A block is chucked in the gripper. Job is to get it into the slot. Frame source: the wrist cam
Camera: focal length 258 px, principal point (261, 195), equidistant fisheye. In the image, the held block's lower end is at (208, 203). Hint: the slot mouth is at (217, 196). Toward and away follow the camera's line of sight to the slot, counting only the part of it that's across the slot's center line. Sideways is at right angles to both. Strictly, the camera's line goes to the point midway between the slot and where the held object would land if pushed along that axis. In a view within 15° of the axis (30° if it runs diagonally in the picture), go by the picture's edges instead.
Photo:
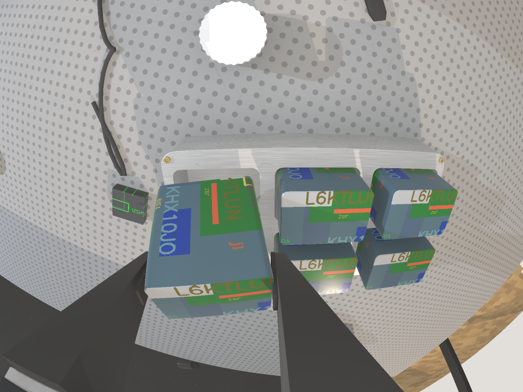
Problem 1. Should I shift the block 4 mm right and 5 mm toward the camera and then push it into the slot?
Not yet. That move goes the wrong way. Swing the block's rear end 14° left and 12° toward the camera, pivoting on its leading end. Shift the block 4 mm right and 5 mm away from the camera. Then slide it straight in.
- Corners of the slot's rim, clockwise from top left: (171, 170), (259, 167), (260, 221), (181, 221)
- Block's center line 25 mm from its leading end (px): (209, 235)
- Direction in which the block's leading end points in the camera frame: [-0.16, -0.69, 0.70]
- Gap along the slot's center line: 20 mm
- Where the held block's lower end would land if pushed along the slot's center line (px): (213, 189)
